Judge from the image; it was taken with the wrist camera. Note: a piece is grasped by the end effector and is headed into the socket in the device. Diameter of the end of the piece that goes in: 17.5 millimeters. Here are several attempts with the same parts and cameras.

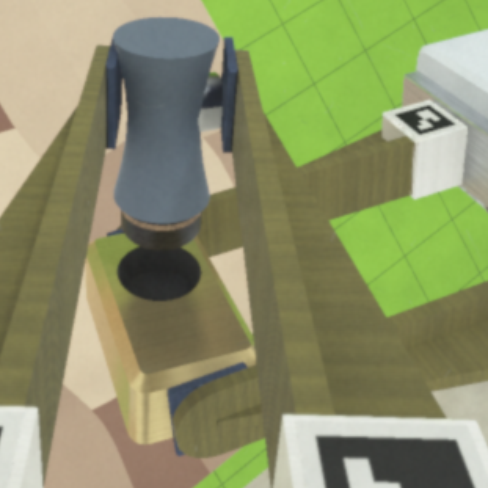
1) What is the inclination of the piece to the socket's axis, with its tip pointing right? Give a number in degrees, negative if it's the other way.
0

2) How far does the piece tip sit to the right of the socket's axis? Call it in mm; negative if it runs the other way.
0

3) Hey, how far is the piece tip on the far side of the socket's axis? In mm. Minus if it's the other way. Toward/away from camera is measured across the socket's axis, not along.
+1

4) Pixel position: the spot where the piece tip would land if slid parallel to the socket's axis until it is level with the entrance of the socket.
(159, 268)

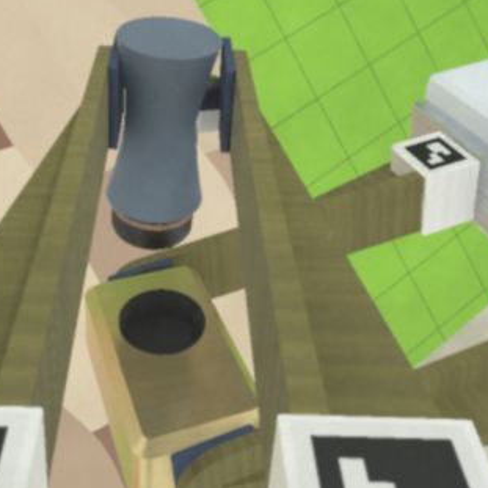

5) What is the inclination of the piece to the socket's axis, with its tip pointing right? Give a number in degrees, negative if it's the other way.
-3

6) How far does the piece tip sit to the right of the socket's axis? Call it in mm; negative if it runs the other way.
-3

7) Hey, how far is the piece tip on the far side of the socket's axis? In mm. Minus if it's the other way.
+10

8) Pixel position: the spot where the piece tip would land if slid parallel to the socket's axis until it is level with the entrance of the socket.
(149, 287)
